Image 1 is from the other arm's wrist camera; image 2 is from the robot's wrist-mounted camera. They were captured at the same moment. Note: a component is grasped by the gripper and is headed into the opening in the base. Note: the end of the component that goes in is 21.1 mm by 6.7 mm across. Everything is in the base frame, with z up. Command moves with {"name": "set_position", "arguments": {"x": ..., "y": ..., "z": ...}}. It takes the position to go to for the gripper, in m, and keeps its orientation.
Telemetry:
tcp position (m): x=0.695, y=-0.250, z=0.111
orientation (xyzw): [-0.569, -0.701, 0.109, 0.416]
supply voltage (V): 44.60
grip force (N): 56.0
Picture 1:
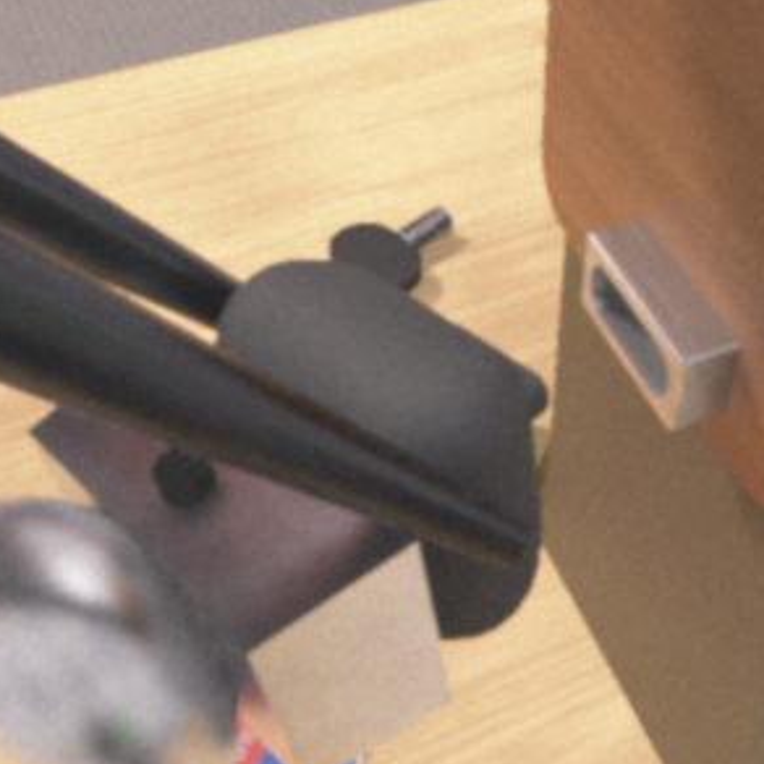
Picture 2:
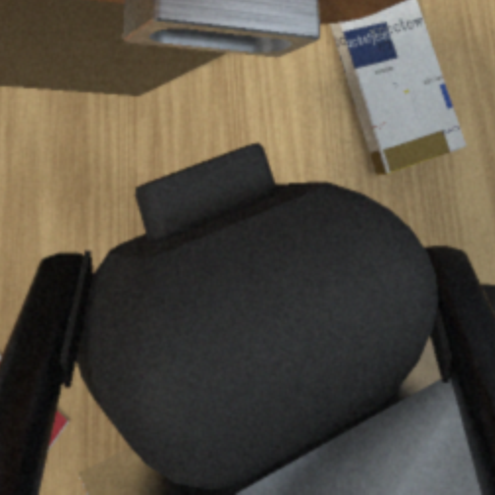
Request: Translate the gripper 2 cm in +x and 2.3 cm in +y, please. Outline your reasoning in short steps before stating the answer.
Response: Now at x=0.695, y=-0.250, z=0.111
Move by x=0.020, y=0.023, z=0.000
x: 0.695 + 0.020 = 0.715
y: -0.250 + 0.023 = -0.227
z: 0.111 + 0.000 = 0.111
Final answer: {"name": "set_position", "arguments": {"x": 0.715, "y": -0.227, "z": 0.111}}
